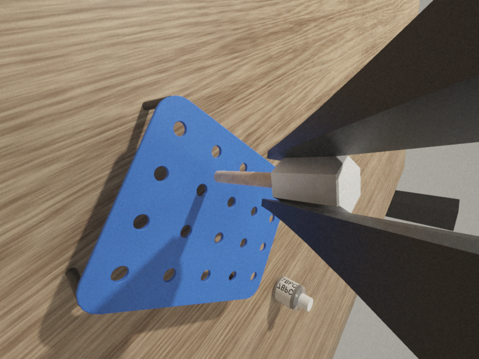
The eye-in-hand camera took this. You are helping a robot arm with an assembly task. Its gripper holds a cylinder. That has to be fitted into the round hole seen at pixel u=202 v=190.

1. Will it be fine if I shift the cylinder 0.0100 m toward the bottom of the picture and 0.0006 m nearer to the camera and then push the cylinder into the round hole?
No. Swing the cylinder's tail end 4° toward the bottom of the picture and 7° further from the camera, pivoting on its tip. Then make that move, and slide it straight in.

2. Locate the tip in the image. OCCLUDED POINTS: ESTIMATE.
(218, 176)

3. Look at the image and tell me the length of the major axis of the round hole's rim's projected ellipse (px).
13

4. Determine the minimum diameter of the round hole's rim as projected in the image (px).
10

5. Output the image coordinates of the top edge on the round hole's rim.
(203, 184)

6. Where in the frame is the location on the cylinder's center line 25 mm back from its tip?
(248, 178)

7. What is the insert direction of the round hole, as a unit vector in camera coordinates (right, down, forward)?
[-0.72, -0.14, 0.68]

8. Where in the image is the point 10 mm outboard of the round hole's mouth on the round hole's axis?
(213, 193)

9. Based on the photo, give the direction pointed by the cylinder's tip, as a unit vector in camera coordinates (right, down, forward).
[-0.65, -0.05, 0.76]

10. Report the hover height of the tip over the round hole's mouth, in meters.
0.0099

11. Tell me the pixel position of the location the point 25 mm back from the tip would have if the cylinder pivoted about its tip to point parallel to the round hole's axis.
(252, 183)

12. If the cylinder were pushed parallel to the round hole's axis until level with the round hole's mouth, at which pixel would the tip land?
(207, 174)
